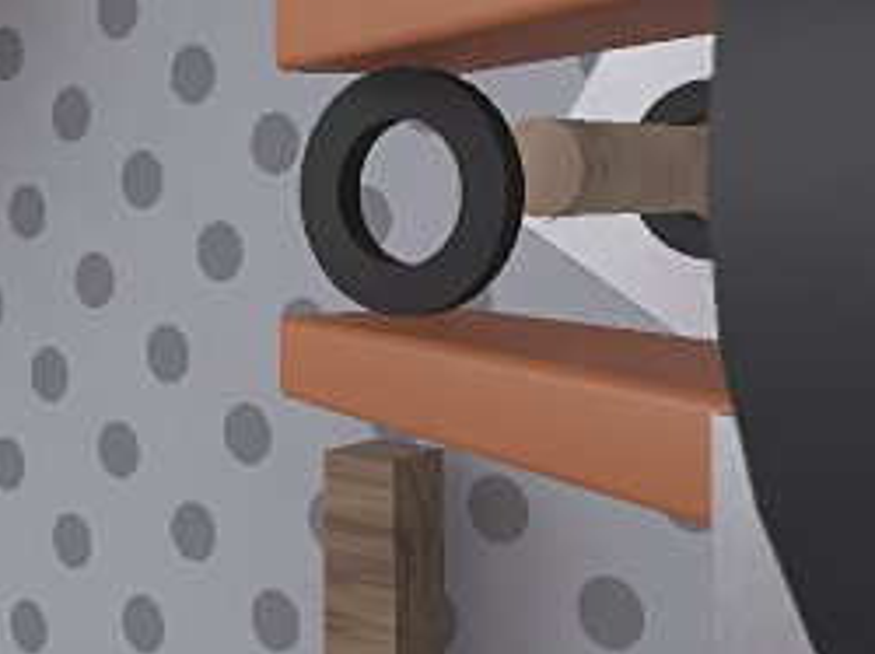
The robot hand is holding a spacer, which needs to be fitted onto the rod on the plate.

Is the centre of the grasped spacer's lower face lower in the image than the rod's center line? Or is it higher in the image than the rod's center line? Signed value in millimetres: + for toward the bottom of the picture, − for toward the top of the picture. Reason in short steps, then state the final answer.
Leading end at (418, 191), rod at (537, 167)
Gap along the axis ≈ 22.5 mm
Pushed straight on, it lands at (522, 190)
Its miss has a component of 22.7 px toward the bottom of the picture
Scale that way ≈ 8.28 px/mm
Offset = 22.7 / 8.28 = 2.7 mm
Final answer: 2.7

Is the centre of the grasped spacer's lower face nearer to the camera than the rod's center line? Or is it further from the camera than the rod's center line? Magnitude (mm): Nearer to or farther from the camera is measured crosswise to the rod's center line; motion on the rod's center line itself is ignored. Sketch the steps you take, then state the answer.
Leading end at (418, 191), rod at (537, 167)
Gap along the axis ≈ 22.5 mm
Pushed straight on, it lands at (522, 190)
Its miss has a component of 14.4 px further from the camera
Scale that way ≈ 7.27 px/mm
Offset = 14.4 / 7.27 = 2.0 mm
Final answer: 2.0 mm further
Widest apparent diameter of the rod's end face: 100 px
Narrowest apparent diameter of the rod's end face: 88 px
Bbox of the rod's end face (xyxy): [493, 117, 582, 217]
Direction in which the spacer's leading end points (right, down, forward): [0.62, -0.01, 0.79]
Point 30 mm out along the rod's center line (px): (394, 166)
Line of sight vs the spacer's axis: 34°
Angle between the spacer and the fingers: 61°
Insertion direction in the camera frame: [0.62, -0.01, 0.79]
